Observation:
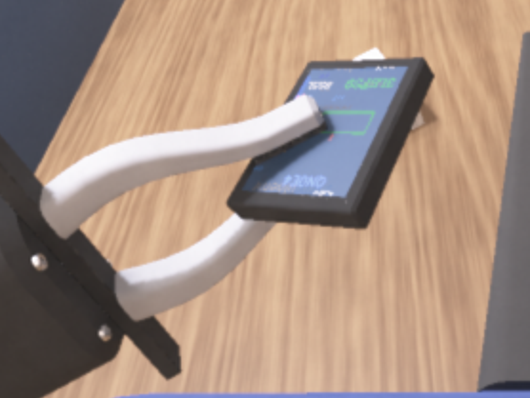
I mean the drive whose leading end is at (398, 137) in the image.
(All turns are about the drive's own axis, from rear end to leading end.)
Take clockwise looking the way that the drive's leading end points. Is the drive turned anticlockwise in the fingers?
No
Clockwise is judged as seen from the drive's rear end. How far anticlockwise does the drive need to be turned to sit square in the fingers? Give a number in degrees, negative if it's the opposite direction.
10
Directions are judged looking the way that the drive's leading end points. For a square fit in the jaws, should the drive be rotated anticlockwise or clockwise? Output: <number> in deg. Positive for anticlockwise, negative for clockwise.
10
